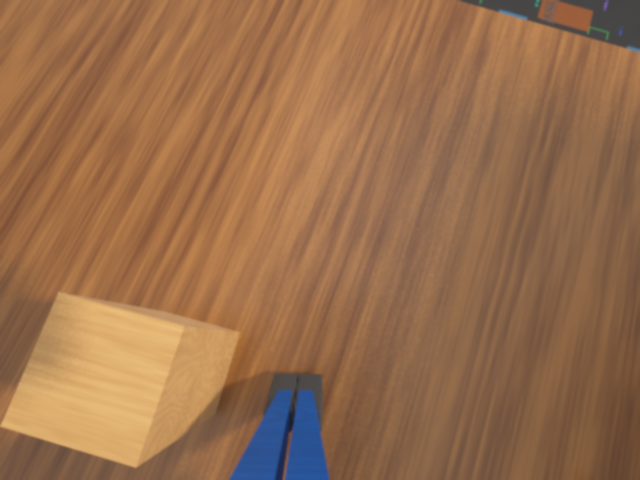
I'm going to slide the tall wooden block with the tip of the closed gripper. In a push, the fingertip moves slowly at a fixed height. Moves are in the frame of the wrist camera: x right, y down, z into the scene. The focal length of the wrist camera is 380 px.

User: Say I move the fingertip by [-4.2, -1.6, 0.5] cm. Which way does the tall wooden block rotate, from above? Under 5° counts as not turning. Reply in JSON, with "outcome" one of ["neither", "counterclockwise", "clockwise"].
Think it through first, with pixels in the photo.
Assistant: The push goes from [298, 382] to [200, 341].
In the photo, it goes mostly left.
The center of mass is at [153, 366]. Projected to the push's height, it's at [184, 361].
The push's line passes above the center of mass.
Pushing left, above the center of mass, turns it counterclockwise.
Answer: {"outcome": "counterclockwise"}

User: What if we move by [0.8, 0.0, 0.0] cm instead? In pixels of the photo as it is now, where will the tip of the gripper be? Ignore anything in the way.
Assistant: [317, 382]

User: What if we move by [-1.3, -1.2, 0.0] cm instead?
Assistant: [266, 353]

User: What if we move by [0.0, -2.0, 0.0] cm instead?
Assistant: [297, 335]
